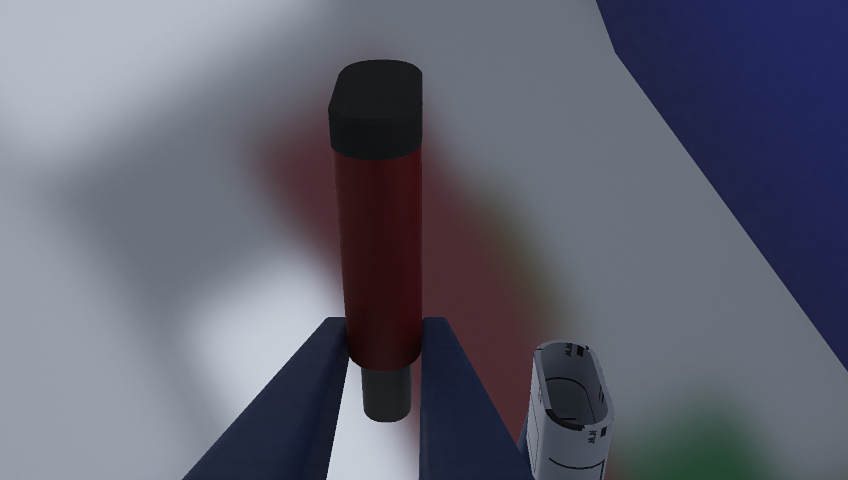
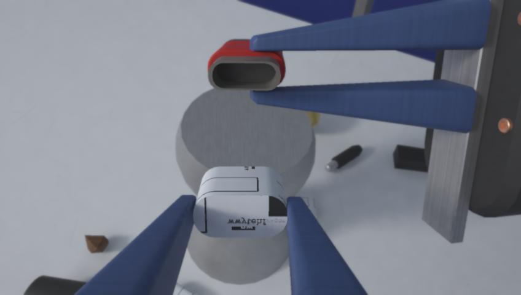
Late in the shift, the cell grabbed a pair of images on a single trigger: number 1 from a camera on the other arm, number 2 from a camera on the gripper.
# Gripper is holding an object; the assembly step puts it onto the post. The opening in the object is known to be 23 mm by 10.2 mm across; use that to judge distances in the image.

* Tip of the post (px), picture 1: (389, 379)
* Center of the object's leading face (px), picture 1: (572, 380)
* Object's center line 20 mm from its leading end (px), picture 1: (562, 457)
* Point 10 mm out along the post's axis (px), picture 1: (390, 418)
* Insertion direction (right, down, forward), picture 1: [0.00, -0.85, -0.53]
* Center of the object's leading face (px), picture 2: (242, 184)
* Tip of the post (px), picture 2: (244, 76)
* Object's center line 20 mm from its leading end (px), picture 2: (240, 213)
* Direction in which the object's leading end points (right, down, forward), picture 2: [-0.02, -0.31, 0.95]
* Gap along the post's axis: 1 mm
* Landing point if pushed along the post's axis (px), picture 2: (242, 183)
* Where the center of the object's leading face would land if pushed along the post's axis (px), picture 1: (572, 377)
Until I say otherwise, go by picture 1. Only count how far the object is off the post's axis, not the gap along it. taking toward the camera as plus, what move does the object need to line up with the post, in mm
+4 mm
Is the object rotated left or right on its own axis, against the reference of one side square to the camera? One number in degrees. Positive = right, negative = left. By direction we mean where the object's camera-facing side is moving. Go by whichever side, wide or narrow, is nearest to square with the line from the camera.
15
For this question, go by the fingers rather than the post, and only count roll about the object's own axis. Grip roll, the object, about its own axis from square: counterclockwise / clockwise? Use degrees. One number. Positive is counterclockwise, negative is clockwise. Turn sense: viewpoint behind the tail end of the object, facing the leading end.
0
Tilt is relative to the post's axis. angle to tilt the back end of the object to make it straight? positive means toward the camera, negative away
-2°
